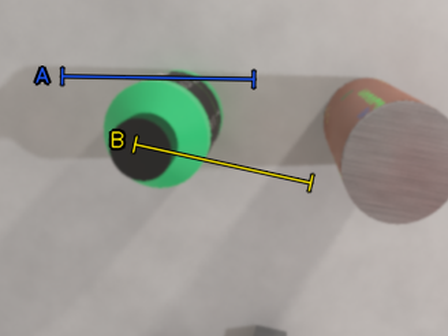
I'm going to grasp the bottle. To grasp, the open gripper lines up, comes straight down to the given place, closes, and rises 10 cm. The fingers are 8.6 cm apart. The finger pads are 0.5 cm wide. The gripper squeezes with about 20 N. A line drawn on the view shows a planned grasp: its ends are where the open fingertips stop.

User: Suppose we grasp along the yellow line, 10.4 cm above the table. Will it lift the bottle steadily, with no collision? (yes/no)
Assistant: no
